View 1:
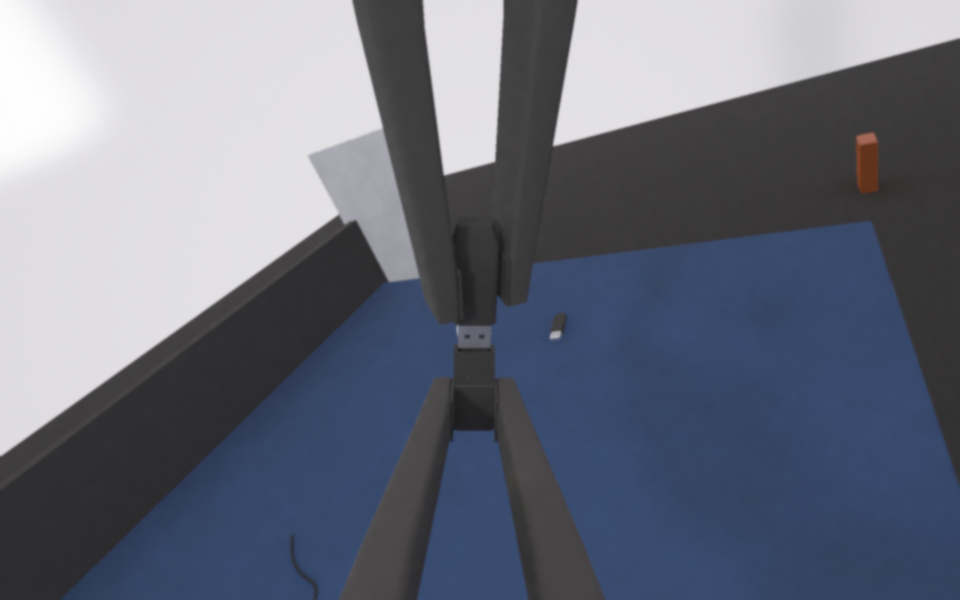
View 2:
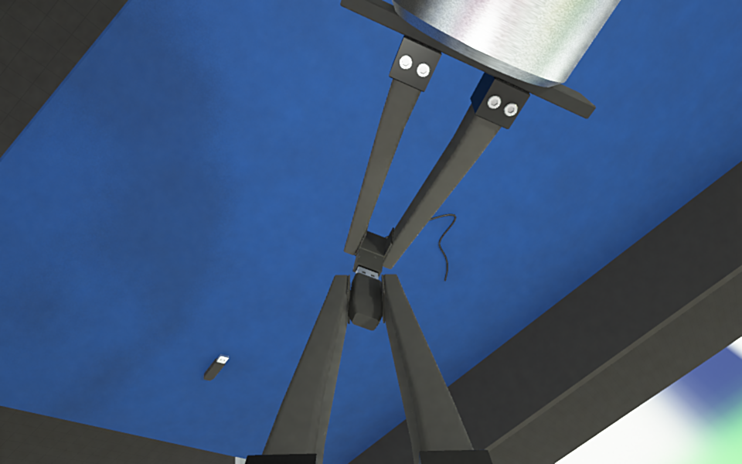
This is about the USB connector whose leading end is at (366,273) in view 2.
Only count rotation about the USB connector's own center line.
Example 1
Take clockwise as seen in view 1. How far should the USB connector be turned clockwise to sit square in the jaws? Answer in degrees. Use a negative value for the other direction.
-22.7
